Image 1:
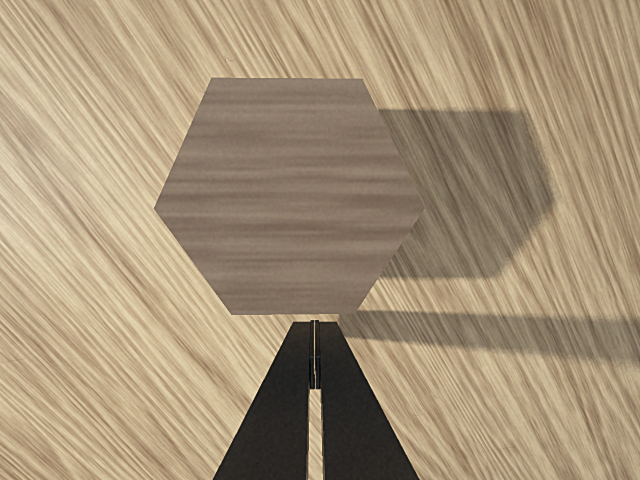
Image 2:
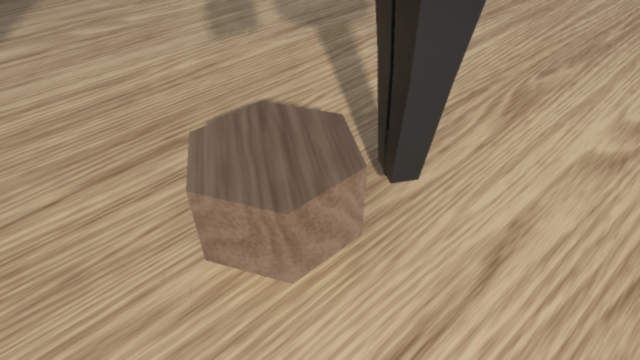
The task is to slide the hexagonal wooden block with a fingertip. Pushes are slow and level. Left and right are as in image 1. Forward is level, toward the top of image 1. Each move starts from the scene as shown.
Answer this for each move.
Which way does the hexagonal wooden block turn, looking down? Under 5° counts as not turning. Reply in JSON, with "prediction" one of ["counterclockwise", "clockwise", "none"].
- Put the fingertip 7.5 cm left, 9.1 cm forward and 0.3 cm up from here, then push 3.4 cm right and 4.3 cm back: {"prediction": "counterclockwise"}
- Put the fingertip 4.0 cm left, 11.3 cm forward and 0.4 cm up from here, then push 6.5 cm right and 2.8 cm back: {"prediction": "clockwise"}
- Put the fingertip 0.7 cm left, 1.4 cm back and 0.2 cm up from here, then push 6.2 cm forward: {"prediction": "none"}
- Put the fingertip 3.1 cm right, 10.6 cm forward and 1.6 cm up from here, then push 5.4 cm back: {"prediction": "clockwise"}
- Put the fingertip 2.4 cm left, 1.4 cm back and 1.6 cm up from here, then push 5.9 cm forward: {"prediction": "clockwise"}
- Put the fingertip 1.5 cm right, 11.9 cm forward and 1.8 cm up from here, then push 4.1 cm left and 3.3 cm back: {"prediction": "counterclockwise"}
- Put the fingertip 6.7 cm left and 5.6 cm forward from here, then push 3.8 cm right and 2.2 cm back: {"prediction": "counterclockwise"}
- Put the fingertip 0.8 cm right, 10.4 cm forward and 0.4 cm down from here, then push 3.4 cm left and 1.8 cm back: {"prediction": "counterclockwise"}
